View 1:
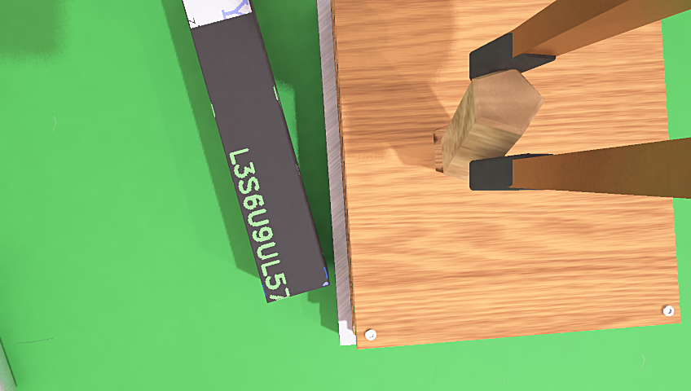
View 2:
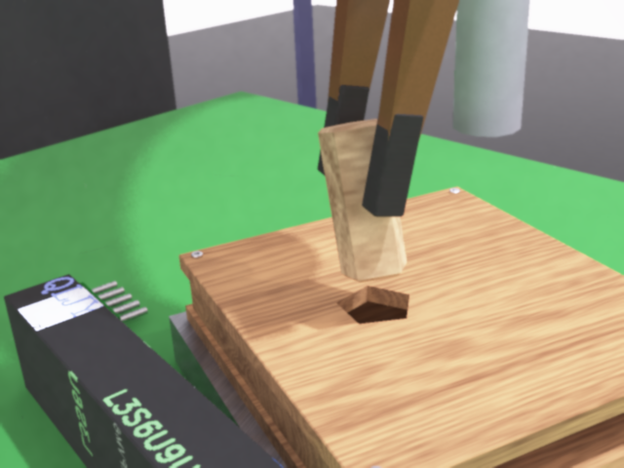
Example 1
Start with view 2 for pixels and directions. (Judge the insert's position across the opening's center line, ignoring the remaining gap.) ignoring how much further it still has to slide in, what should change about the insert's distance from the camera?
make it farther
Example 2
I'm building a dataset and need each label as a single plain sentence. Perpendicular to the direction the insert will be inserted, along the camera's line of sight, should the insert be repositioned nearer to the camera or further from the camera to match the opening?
It should be repositioned further from the camera.
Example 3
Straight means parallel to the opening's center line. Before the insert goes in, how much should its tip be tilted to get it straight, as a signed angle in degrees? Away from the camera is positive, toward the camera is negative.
+14°
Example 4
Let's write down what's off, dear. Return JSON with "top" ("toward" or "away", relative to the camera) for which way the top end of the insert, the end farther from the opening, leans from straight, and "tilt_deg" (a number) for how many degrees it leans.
{"top": "away", "tilt_deg": 14}
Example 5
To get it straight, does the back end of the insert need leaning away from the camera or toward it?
Toward the camera
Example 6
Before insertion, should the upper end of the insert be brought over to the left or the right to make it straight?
right
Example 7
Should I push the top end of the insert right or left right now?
Right
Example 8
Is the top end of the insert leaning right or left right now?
Left
